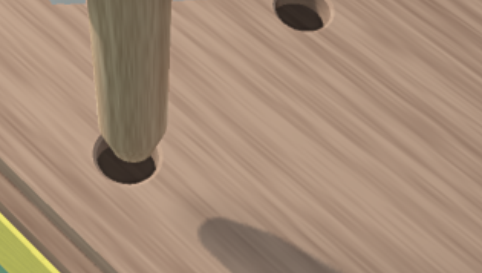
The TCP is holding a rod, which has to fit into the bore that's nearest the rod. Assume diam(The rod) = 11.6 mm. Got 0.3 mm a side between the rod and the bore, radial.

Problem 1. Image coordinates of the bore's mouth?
(127, 154)

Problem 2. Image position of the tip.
(133, 143)

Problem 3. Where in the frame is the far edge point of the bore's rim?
(132, 128)

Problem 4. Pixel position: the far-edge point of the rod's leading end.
(136, 124)

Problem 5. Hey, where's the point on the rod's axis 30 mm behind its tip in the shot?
(130, 35)

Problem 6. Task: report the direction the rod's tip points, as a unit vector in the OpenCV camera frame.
[0.04, 0.53, 0.84]

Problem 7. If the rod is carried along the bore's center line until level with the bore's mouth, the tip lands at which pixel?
(126, 185)

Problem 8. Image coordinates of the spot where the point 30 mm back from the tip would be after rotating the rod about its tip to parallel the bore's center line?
(150, 36)

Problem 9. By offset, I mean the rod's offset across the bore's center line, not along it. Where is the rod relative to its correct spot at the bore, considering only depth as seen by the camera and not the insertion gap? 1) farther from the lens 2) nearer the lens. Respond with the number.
2

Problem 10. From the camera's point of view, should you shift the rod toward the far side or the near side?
The far side

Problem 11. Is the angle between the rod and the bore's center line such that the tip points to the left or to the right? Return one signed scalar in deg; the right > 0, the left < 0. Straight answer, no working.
6

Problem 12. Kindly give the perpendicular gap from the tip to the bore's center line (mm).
6.8 mm
